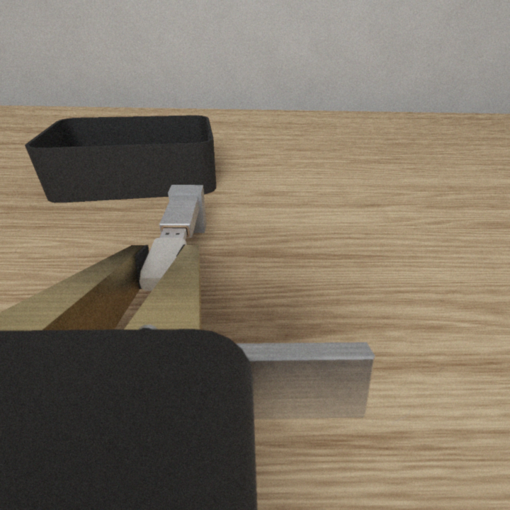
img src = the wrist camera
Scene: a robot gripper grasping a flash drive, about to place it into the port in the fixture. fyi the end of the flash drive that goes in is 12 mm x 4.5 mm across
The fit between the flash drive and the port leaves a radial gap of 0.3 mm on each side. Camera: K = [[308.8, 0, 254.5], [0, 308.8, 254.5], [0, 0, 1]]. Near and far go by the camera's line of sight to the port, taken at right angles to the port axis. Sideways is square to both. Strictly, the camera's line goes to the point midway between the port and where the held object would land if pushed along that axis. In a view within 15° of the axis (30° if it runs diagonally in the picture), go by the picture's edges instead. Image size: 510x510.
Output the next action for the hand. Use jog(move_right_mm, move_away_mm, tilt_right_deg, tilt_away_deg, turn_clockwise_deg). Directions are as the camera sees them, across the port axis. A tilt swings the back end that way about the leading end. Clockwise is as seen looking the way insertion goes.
jog(0.2, -0.1, 0, 0, 0)

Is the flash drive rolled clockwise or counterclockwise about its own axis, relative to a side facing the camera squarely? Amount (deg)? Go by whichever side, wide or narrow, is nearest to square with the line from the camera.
Counterclockwise, 23°

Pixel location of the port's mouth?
[175, 231]

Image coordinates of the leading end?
[175, 231]

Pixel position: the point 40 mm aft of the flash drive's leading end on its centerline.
[157, 281]

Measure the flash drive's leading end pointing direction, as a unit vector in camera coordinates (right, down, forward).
[-0.02, -0.59, 0.80]

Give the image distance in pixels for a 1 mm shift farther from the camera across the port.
1.5

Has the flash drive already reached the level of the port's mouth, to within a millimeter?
Yes

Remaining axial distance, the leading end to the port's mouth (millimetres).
0.2 mm

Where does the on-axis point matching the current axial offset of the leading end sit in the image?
[175, 231]

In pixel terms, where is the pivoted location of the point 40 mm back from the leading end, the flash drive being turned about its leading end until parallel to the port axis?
[158, 281]

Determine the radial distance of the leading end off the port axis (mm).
0.2 mm

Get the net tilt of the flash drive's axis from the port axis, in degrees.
0°
